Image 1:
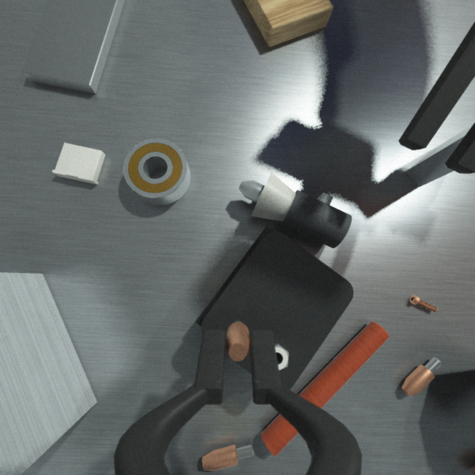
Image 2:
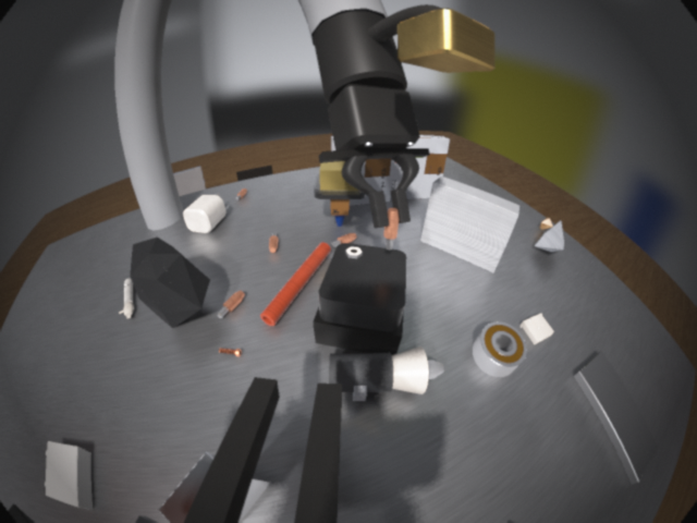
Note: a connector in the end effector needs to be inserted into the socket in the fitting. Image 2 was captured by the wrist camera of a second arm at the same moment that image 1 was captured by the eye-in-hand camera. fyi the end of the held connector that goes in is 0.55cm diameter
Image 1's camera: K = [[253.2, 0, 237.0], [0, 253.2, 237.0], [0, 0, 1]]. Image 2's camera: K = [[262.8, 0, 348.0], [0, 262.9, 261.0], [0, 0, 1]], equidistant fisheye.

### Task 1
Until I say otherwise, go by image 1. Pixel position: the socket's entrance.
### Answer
(277, 358)
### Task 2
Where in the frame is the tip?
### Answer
(237, 326)
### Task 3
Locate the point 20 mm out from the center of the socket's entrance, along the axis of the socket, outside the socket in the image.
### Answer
(284, 375)
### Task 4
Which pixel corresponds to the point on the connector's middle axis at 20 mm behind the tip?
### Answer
(237, 340)
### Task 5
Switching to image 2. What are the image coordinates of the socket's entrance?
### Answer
(354, 251)
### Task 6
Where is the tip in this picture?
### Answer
(388, 248)
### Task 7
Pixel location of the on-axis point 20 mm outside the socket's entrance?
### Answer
(355, 228)
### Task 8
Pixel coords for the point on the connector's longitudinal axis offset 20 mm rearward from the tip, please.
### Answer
(391, 225)
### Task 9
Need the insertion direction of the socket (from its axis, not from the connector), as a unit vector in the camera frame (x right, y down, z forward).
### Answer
[-0.04, 0.81, 0.59]
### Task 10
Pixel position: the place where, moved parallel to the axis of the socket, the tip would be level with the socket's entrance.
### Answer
(387, 257)
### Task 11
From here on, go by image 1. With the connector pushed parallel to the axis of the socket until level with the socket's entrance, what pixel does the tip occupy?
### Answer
(237, 322)
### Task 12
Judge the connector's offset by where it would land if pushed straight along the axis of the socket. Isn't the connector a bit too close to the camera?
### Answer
Yes
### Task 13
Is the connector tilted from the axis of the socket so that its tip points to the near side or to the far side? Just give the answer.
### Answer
near side
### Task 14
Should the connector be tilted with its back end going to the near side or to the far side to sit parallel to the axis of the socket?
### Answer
near side
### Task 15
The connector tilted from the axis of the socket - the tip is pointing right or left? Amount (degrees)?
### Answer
right, 1 degree
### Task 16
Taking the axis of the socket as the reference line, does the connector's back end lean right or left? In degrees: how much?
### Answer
left, 1 degree
